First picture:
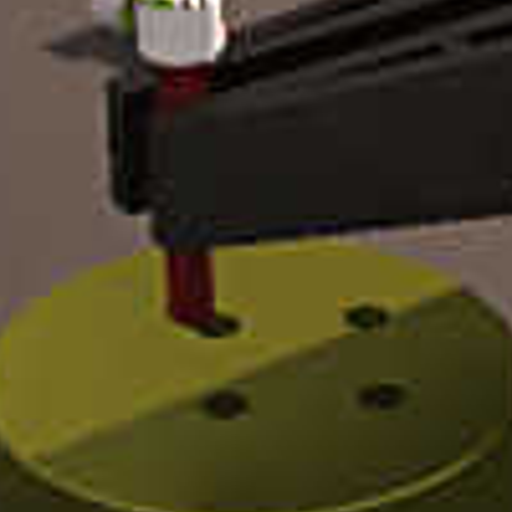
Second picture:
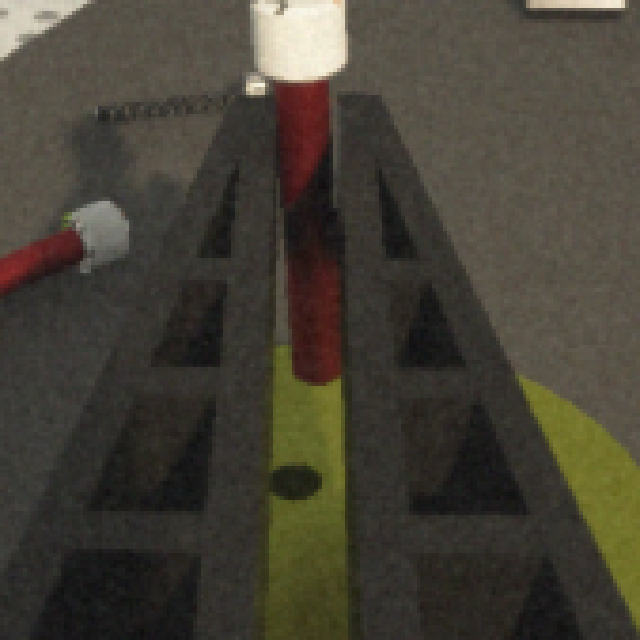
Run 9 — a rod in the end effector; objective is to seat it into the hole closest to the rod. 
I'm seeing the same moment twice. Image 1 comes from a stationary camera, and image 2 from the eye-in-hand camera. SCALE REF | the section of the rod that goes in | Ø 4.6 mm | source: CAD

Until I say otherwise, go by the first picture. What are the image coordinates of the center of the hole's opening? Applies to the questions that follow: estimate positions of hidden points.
(224, 405)

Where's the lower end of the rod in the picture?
(191, 319)

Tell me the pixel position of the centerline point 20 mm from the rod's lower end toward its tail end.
(183, 136)

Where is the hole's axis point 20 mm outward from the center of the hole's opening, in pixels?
(218, 223)

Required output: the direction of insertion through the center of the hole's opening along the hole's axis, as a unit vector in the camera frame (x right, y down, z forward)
[-0.04, 0.87, 0.49]

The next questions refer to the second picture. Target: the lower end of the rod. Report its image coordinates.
(318, 376)

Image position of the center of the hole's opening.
(294, 481)

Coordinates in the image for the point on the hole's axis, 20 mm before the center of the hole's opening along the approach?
(289, 279)

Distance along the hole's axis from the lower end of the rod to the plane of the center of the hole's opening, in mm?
9.1 mm

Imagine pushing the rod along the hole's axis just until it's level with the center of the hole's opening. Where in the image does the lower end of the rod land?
(320, 465)

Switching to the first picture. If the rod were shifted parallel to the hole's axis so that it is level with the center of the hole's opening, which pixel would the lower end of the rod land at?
(194, 400)

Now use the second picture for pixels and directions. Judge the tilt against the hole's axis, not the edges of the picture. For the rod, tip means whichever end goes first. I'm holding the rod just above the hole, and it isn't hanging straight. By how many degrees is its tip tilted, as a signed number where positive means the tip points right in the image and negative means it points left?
2°

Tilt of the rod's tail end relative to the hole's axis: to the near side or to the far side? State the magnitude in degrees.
1 degree to the far side

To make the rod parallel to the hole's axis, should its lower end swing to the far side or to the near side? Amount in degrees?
1 degree to the far side

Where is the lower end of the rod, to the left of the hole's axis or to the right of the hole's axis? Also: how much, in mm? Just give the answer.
2.2 mm right

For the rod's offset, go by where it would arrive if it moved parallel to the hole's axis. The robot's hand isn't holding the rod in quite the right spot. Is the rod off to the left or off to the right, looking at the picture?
It's off to the right.

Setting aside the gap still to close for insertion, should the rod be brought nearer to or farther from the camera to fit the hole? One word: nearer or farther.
nearer

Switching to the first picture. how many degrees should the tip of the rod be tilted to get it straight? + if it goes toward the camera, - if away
+2°

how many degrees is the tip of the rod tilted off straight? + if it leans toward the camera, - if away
-2°
